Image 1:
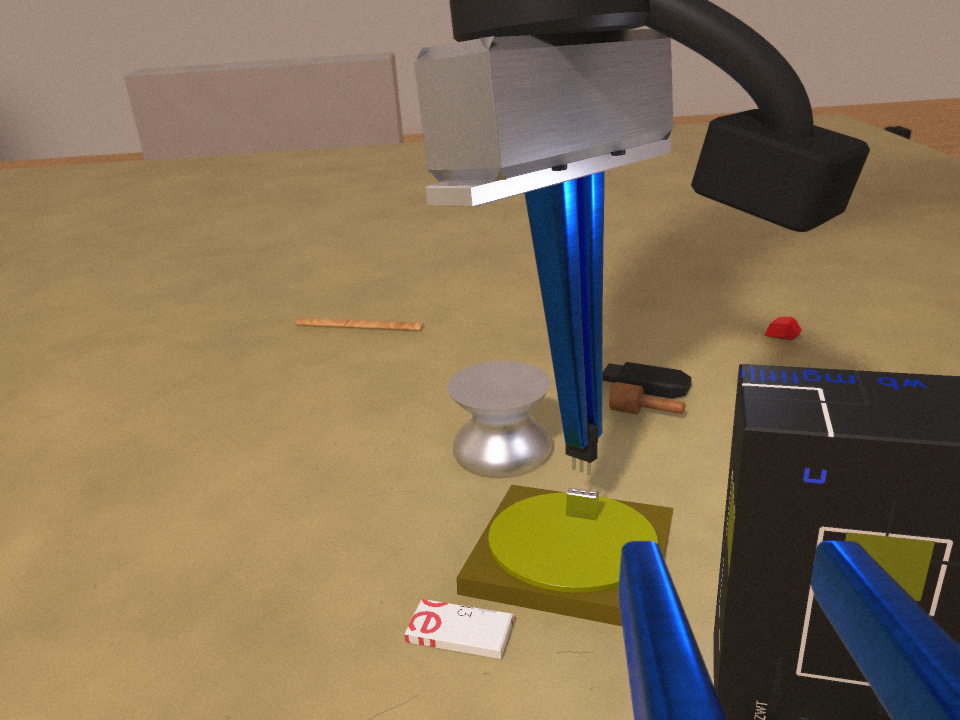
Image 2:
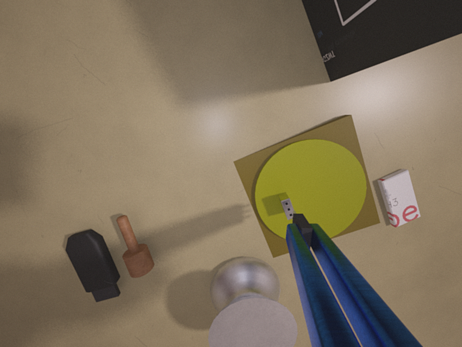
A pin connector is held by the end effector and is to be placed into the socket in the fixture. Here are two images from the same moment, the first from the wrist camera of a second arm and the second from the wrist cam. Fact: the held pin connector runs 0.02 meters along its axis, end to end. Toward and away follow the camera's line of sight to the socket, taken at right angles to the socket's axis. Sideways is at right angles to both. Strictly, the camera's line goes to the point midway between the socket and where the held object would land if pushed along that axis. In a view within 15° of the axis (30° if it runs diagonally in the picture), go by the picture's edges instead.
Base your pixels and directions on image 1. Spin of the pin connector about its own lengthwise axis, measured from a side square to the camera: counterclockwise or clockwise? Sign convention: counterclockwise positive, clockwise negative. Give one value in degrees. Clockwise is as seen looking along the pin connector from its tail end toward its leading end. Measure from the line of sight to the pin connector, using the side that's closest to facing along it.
-34
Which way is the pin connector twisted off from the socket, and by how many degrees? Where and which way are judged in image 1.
Clockwise, 22°
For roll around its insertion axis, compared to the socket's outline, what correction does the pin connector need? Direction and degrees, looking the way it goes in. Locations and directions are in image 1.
Counterclockwise 22°
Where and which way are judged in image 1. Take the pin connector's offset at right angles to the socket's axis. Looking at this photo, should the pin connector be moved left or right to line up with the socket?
It should be moved right.
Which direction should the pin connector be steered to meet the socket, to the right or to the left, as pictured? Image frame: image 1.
It should be steered to the right.
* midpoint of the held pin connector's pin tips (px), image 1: [581, 471]
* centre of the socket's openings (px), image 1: [582, 492]
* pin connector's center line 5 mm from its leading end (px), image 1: [581, 460]
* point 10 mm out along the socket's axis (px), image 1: [583, 469]
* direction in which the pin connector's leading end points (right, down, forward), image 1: [0.04, 0.93, 0.36]
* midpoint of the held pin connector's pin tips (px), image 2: [293, 218]
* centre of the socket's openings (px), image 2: [288, 209]
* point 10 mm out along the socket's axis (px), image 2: [293, 218]
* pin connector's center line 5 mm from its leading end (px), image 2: [295, 223]
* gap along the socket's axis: 8.7 mm
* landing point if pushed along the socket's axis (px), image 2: [289, 210]
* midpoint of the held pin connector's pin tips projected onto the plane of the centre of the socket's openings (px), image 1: [581, 491]
